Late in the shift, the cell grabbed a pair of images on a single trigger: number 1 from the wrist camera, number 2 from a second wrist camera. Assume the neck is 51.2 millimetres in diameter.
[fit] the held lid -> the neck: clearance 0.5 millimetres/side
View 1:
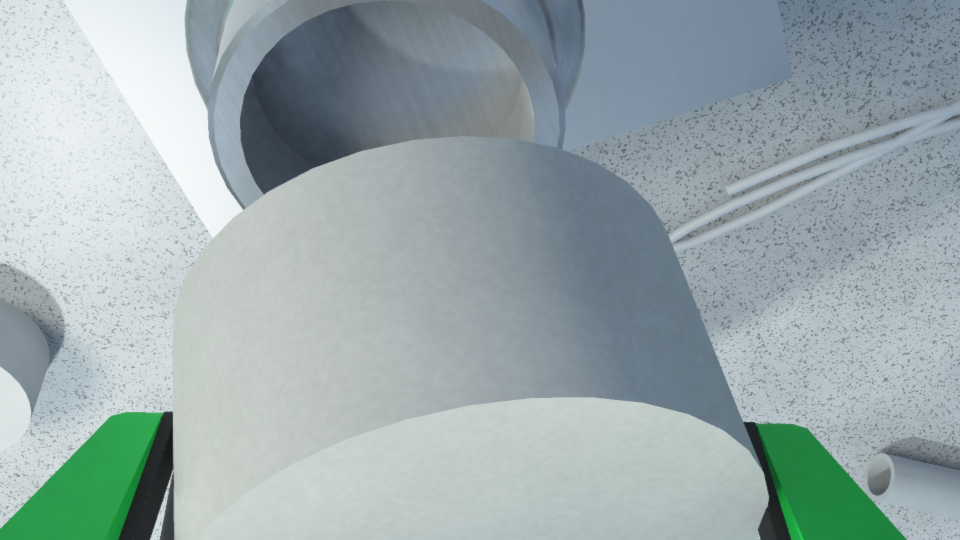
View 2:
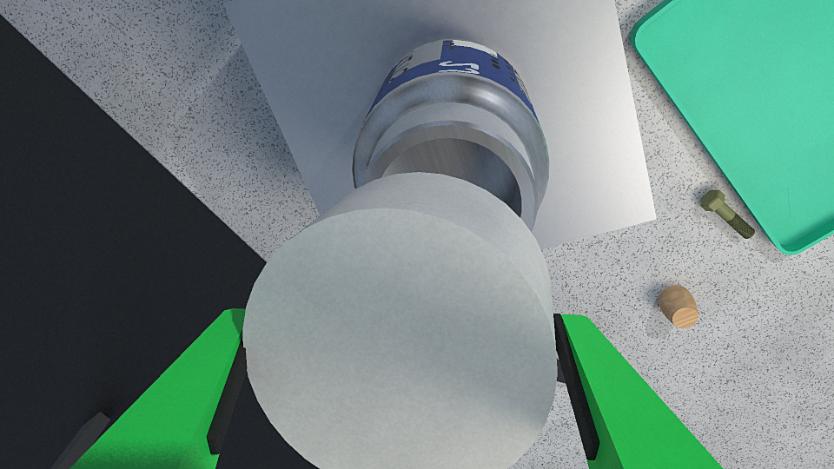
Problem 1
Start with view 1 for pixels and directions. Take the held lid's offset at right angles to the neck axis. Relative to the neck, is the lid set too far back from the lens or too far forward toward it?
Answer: Too far forward toward the lens, 2 mm.
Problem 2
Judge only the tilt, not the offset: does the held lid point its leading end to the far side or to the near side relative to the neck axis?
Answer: Near side
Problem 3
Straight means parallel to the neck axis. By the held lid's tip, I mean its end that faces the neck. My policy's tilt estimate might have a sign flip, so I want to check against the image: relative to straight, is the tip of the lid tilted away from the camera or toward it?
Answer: The tip is tilted toward the camera.
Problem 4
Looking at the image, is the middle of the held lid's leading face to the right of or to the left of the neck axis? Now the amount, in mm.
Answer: Right, 5 mm
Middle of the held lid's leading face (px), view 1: [430, 324]
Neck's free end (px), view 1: [388, 136]
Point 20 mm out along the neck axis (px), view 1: [389, 218]
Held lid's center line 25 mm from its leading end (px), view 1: [469, 518]
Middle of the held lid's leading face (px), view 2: [423, 295]
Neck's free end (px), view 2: [447, 208]
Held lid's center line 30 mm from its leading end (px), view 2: [394, 360]
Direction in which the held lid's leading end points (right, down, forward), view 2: [0.18, -0.29, 0.94]
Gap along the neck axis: 43 mm
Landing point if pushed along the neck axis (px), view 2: [431, 214]
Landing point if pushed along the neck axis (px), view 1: [420, 124]
